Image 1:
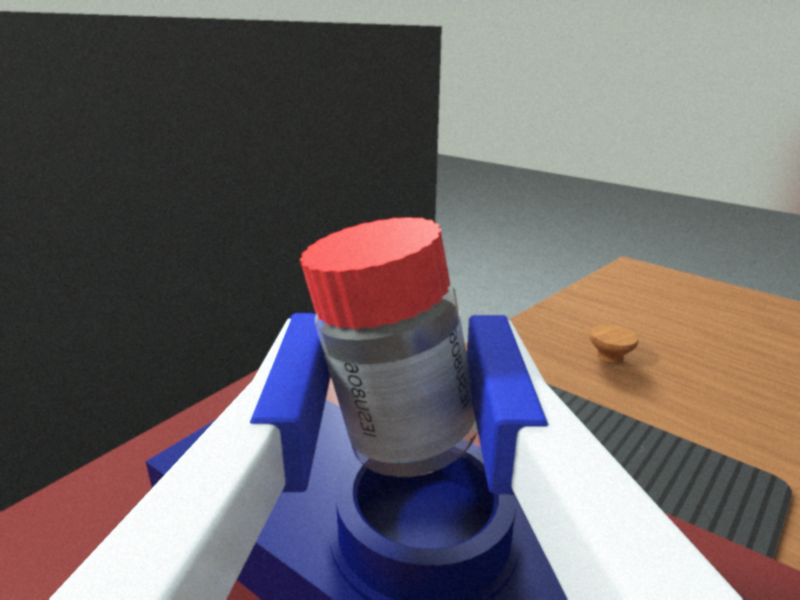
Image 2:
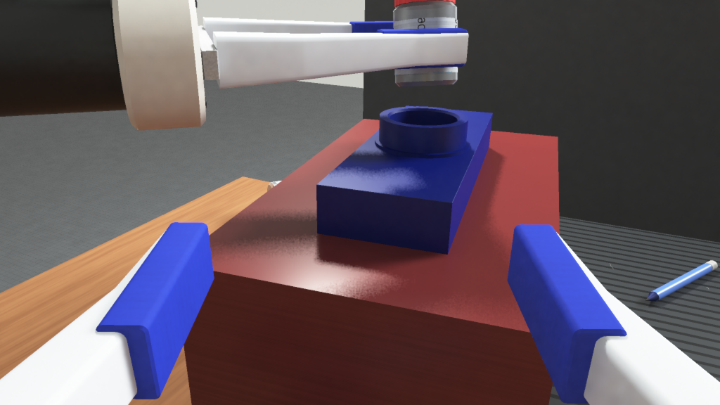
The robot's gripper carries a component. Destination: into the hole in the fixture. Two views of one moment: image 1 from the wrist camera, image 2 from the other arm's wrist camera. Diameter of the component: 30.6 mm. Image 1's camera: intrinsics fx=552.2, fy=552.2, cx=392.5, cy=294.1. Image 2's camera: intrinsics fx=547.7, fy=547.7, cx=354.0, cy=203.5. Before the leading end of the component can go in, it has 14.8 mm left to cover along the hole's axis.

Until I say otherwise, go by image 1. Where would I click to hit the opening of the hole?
x=425, y=488
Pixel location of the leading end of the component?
x=416, y=436
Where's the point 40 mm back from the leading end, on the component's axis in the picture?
x=380, y=285
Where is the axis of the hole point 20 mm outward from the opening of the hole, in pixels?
x=427, y=422
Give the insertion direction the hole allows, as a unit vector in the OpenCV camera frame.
[0.00, 0.91, 0.41]
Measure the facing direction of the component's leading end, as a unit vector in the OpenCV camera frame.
[0.20, 0.90, 0.40]
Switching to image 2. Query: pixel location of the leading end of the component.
x=426, y=85
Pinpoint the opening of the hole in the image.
x=423, y=116
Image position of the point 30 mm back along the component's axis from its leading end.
x=425, y=22
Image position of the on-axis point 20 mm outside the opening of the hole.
x=426, y=75
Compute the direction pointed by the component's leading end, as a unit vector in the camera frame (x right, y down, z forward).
[0.04, 0.98, 0.20]
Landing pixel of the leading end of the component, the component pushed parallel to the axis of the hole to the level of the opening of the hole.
x=424, y=114
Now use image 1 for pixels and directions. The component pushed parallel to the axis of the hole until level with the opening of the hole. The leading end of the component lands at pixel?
x=415, y=484
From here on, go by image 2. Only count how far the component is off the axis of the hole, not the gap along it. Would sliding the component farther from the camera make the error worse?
Yes
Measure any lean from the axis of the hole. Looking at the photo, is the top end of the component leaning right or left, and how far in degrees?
Left, 5°
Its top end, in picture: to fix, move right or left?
right
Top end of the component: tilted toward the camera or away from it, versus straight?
Away
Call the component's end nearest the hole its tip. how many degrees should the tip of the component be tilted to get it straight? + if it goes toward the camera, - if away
-11°
